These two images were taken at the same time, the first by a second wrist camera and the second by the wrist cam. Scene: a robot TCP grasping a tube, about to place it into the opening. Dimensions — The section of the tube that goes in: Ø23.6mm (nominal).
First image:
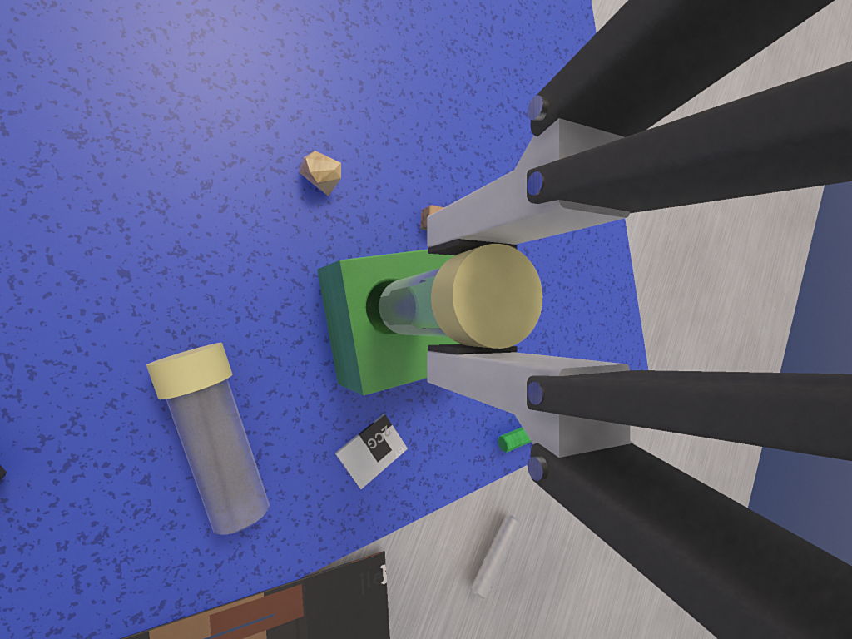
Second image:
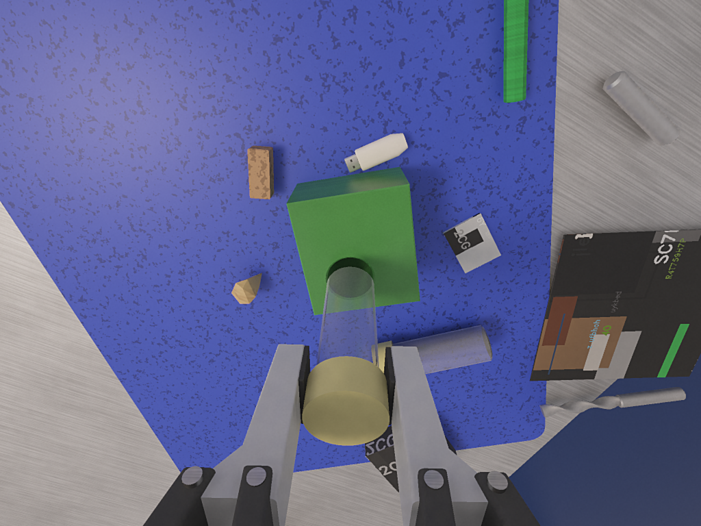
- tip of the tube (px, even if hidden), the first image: (404, 307)
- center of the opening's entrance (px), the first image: (392, 307)
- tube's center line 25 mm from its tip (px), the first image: (427, 304)
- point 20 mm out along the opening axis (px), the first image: (412, 306)
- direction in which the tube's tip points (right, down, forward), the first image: [-0.38, 0.01, 0.92]
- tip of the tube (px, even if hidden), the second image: (350, 285)
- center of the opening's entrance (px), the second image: (350, 279)
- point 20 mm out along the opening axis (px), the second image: (350, 299)
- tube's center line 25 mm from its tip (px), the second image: (349, 318)
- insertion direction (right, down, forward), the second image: [0.00, -0.45, 0.90]
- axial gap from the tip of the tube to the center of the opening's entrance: 10 mm
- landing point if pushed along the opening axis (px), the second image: (350, 276)
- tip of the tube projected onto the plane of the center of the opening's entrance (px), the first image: (395, 307)
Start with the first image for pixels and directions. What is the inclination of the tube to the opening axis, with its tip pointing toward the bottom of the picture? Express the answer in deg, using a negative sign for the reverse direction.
1
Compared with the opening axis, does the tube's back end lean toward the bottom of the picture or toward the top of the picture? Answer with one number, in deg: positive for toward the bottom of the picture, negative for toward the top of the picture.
-1
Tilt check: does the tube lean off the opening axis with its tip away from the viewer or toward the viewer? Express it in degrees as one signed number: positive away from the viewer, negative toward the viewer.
5
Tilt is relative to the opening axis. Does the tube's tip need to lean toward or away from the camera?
It needs to lean toward the camera.
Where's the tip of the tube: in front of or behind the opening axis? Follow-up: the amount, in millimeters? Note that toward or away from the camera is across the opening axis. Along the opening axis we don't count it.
2 mm behind
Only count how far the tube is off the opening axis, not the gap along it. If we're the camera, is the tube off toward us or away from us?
away from us
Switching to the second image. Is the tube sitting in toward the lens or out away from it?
in
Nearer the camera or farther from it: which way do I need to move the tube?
Farther from it.
